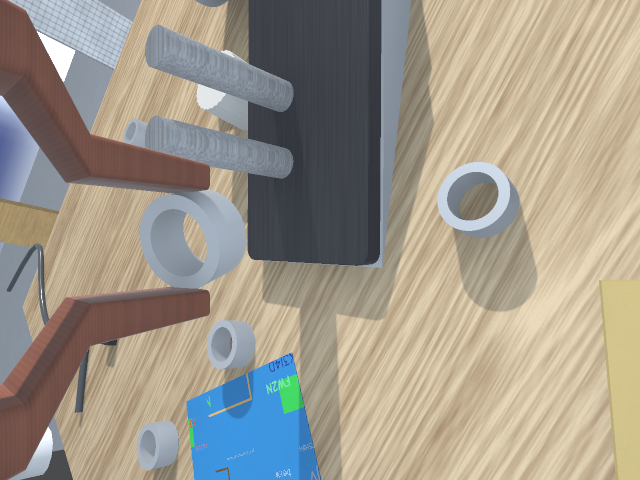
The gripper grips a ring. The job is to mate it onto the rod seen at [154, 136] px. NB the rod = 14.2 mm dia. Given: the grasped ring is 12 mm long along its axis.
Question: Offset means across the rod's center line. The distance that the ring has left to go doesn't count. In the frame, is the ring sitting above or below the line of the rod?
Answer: Below

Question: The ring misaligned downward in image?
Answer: Yes

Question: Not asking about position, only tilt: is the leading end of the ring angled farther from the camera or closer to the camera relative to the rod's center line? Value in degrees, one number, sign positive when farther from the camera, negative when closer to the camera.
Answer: +20

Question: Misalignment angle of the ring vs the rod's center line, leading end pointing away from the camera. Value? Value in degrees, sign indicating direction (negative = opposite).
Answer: +20

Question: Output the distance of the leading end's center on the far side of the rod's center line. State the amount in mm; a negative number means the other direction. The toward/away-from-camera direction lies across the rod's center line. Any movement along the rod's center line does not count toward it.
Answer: -45.8

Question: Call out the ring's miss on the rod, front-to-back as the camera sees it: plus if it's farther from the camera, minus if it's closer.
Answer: -45.8 mm

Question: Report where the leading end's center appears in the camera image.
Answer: (208, 233)

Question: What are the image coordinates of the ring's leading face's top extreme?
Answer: (208, 189)

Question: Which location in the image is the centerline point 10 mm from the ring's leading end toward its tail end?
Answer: (183, 241)

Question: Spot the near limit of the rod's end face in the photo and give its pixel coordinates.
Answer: (165, 136)

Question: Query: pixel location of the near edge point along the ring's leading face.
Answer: (246, 237)

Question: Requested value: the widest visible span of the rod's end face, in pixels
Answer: 42 px

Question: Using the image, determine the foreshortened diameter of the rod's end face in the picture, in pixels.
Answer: 20 px

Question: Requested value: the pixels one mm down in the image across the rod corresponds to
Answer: 2.9

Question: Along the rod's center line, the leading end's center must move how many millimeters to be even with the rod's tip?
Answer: 5.8 mm

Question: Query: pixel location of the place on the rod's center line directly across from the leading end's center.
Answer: (137, 132)

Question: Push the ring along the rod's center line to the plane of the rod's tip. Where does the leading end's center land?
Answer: (226, 233)
